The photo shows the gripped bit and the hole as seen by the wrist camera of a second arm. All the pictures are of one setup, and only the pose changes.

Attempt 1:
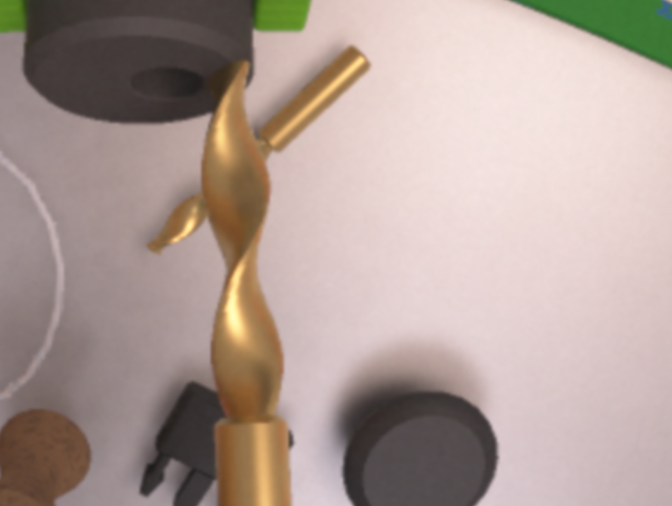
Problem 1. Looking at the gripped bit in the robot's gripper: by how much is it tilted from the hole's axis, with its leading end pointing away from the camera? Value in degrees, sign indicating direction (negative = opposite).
-1

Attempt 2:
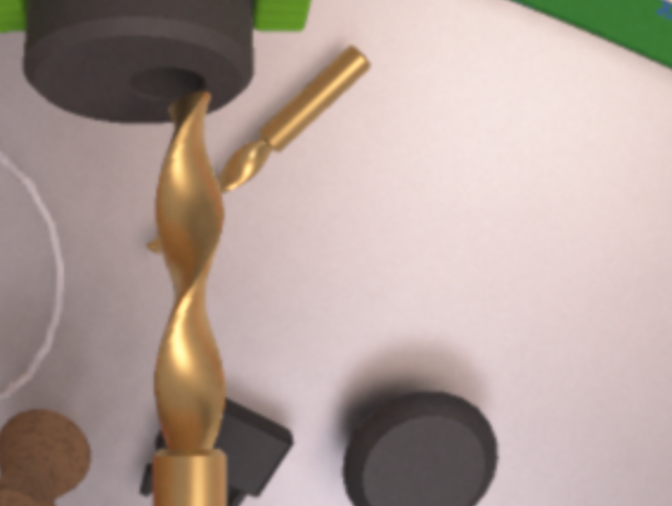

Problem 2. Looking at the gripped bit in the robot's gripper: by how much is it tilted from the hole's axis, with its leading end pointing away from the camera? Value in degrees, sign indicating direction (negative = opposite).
-1

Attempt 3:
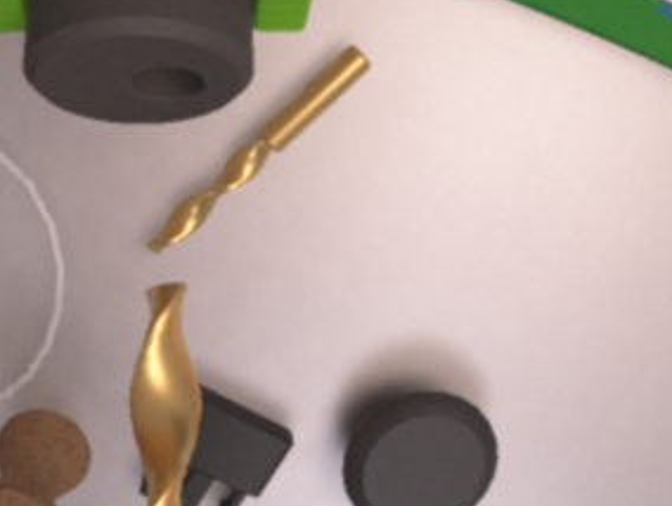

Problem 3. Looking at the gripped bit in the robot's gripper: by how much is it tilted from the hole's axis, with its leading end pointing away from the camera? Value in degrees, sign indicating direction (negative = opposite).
0

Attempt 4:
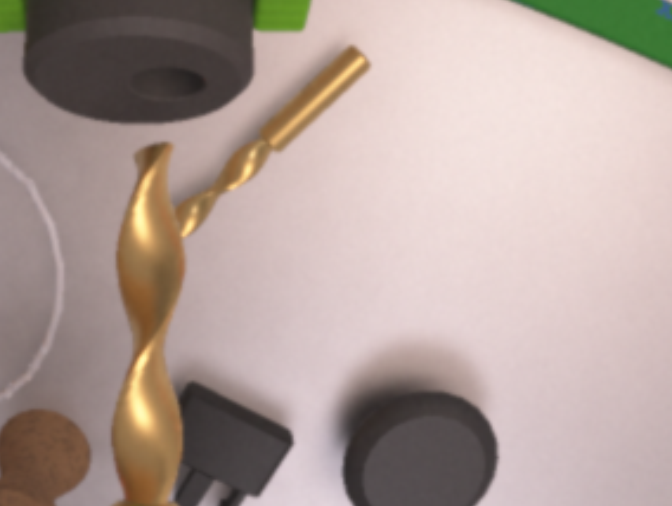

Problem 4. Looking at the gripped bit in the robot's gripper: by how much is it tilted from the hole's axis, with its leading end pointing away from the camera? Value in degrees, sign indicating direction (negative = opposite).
-3
